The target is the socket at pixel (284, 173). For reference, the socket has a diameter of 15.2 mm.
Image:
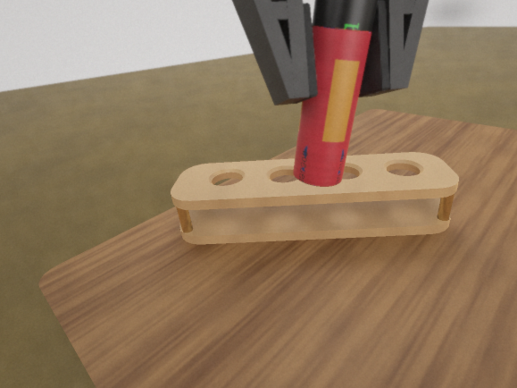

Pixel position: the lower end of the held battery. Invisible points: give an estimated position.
x=317, y=176
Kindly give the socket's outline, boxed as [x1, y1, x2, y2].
[269, 166, 300, 181]
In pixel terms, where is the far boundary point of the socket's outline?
x=284, y=166
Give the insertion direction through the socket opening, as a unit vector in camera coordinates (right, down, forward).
[0.07, 0.88, 0.48]
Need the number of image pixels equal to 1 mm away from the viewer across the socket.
0.9
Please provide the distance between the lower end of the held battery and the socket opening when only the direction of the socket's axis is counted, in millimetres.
26.9
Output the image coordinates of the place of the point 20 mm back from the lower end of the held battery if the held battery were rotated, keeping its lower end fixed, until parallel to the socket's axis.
x=316, y=108
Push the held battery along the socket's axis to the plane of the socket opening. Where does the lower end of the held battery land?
x=318, y=248
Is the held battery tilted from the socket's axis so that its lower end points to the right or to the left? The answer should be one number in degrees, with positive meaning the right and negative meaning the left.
-9.3
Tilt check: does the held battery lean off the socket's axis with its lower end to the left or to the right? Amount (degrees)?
9.3° left
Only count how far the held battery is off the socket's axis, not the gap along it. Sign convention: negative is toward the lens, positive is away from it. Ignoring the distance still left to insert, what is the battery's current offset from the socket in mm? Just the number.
-55.5
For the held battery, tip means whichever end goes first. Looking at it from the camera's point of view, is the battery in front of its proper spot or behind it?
front
